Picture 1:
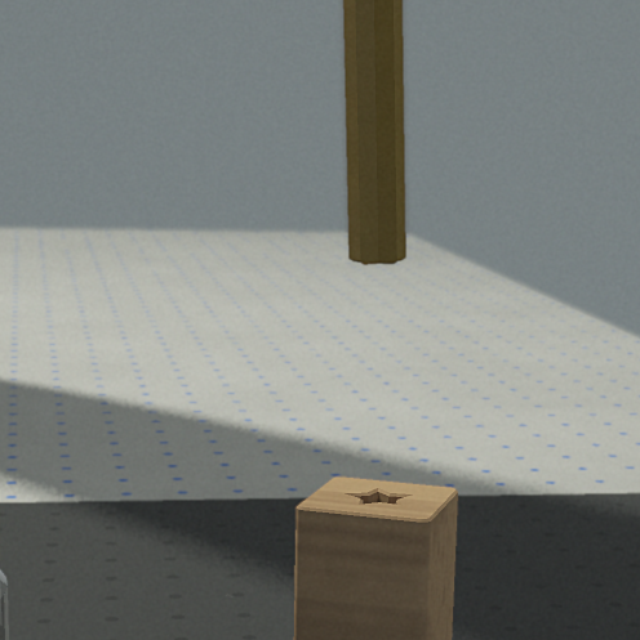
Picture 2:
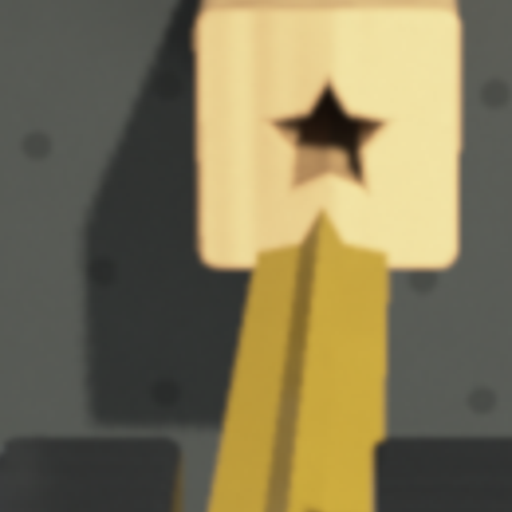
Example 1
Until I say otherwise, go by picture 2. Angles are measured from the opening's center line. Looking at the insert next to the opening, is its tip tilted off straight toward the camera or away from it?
Its tip is tilted off away from the camera.
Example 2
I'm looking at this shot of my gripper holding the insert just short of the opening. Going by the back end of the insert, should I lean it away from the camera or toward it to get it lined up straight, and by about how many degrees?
Away from the camera, 2°
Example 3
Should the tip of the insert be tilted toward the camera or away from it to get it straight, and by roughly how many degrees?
Toward the camera, 2°
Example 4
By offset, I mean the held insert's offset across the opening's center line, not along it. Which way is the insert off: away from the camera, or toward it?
toward
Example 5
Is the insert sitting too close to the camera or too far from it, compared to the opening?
Too close
